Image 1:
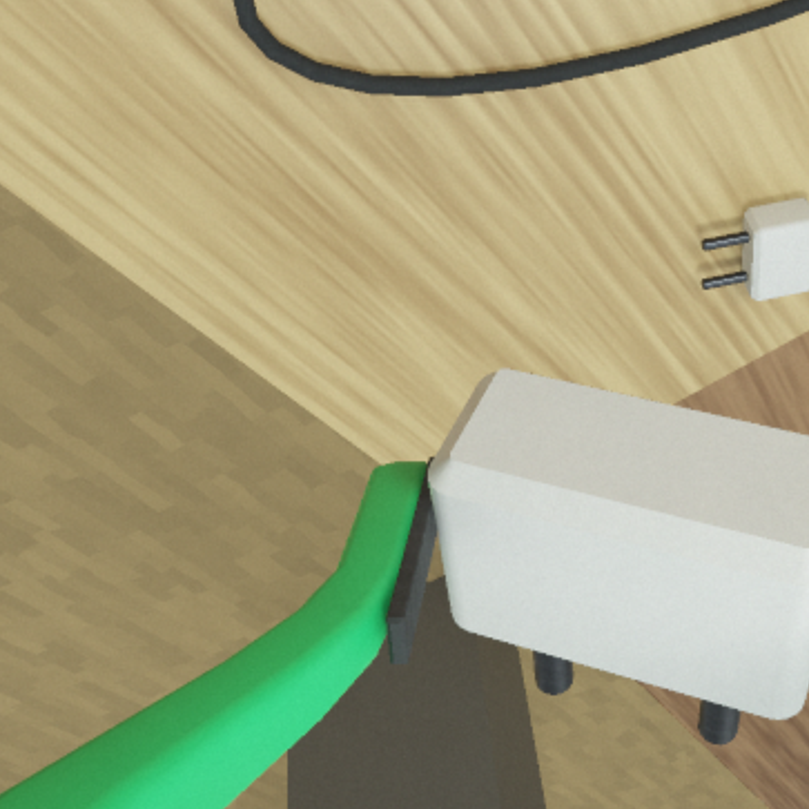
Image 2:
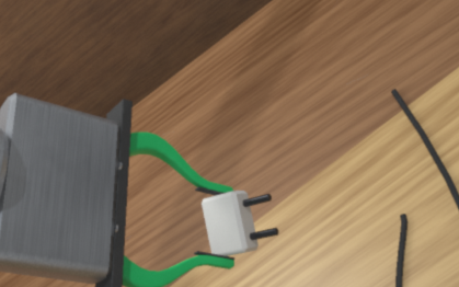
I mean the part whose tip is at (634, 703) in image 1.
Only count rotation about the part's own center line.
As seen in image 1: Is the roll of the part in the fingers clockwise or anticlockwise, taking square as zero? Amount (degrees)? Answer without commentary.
19° clockwise
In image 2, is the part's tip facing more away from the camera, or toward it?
Toward
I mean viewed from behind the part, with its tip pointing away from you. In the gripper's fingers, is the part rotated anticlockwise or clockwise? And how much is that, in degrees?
19° clockwise
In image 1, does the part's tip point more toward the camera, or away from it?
Away
